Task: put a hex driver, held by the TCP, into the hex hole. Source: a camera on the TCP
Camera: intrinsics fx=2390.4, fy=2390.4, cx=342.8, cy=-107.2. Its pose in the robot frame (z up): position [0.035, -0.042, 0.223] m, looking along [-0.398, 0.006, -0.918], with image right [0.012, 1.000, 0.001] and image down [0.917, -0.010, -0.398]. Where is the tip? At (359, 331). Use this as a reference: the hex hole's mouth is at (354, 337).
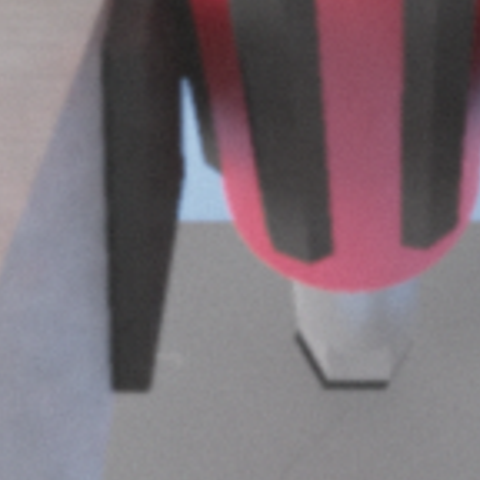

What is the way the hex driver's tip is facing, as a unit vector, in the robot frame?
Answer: [0.06, 0.02, -1.00]
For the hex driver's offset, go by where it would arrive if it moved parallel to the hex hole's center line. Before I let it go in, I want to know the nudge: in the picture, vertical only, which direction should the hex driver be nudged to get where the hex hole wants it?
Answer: Up
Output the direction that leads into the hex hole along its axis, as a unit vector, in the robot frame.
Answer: [0.00, 0.00, -1.00]
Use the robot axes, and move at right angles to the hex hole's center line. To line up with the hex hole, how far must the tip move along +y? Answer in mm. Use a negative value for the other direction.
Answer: -0.3
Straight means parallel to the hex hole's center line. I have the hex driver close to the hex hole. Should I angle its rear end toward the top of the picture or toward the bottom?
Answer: Bottom
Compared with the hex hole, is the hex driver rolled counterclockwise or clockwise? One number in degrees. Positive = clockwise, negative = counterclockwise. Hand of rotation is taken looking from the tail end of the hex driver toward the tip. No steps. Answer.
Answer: 0
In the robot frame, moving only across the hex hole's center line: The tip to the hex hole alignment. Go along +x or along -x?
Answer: -x
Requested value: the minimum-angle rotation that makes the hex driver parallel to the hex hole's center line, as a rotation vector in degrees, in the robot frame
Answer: [-1, 3, 0]
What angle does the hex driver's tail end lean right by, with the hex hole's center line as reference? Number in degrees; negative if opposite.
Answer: -1
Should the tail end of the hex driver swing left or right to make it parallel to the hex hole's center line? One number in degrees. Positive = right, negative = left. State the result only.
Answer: 1
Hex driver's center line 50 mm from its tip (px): (347, 79)
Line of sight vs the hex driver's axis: 16°
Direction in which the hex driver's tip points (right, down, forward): [0.02, 0.45, 0.89]
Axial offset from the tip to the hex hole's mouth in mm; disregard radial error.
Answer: Can't tell exactly from nearly end-on: roughly 0 to 15 mm. A look from the side would help.
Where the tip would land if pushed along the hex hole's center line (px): (358, 349)
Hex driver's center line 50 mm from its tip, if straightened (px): (366, 127)
